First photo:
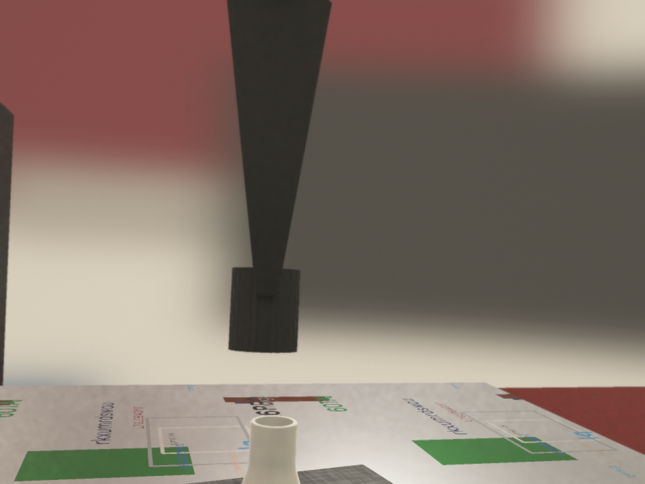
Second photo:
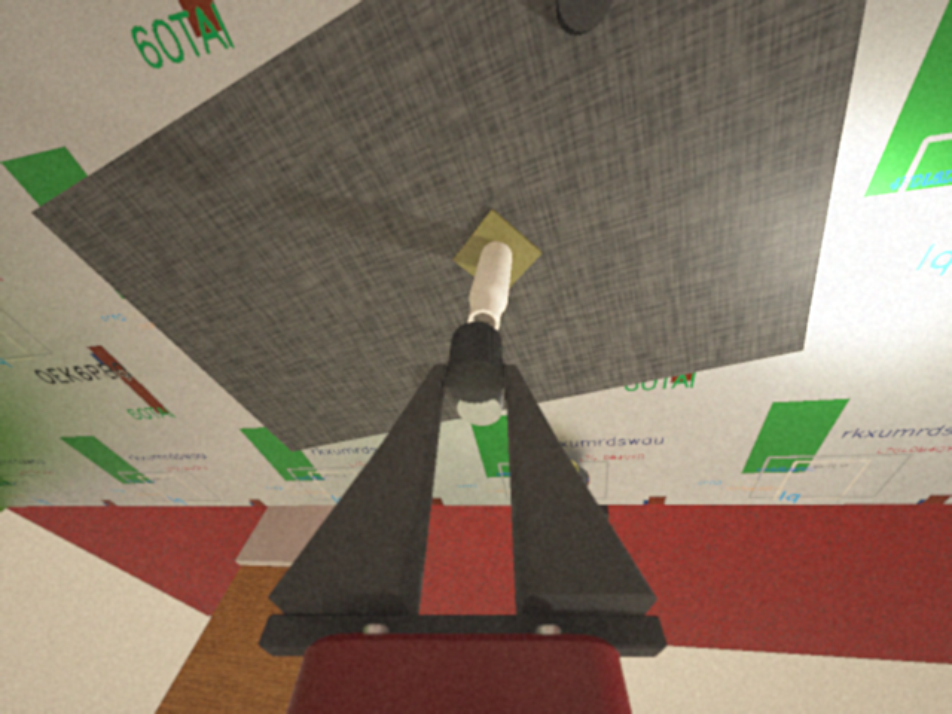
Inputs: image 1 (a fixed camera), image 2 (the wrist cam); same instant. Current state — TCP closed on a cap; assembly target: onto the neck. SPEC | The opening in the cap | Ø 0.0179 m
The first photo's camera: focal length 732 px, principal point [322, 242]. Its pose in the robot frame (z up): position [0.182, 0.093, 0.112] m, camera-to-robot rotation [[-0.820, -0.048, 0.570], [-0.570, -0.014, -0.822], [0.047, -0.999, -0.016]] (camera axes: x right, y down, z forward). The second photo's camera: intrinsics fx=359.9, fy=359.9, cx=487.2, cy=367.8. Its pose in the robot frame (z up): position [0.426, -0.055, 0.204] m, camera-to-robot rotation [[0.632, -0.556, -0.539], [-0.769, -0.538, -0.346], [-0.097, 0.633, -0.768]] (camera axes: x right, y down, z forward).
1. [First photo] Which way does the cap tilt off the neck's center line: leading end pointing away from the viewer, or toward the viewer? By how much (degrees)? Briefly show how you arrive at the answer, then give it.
If it were straight, the cap would be seen about 81° from end-on
It's seen about 86° from end-on
Its back end leans 86 - 81 = 5° away from the viewer, so its leading end points toward the viewer
So: toward, 5°
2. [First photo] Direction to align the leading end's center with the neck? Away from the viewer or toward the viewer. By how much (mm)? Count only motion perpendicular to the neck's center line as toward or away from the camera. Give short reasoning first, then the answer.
The first photo: leading end at [262, 350], neck at [274, 421]
The second photo: leading end at [476, 342], neck at [483, 323]
Let g be the gap along the axis, d the offset away from the first photo's camera, and s the offset to the right in the first photo
s ≈ -5.0 mm
In the first photo it looks 23.5 mm out along the axis: 0.97 g + 0.26 d = 23.5
In the second photo it looks -1.4 mm across the axis (right is positive): 0.99 d + 0.15 s = -1.4
Solving: g = 24.4 mm, d = -0.7 mm
So: away, 0.7 mm
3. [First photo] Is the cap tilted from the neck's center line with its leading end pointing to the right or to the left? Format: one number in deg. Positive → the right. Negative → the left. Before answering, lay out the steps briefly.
Leading end at [262, 350]
10 mm back along its center line: [264, 321]
If it were straight, that would be at [264, 321]
The difference has a component of 0.1 px to the left
At about 2.92 px/mm, that's 0.1 / 2.92 = 0.0 mm
Its back end leans asin(0.0 / 10) = 0° that way
So: 0
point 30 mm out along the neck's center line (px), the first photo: [278, 334]
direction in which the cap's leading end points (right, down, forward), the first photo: [-0.04, 1.00, -0.08]
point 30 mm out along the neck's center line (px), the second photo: [476, 358]
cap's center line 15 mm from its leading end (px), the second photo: [475, 363]
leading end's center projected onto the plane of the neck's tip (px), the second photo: [482, 315]
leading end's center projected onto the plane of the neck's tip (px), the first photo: [259, 421]
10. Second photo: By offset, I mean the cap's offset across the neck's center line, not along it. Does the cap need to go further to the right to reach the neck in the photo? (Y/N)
Y
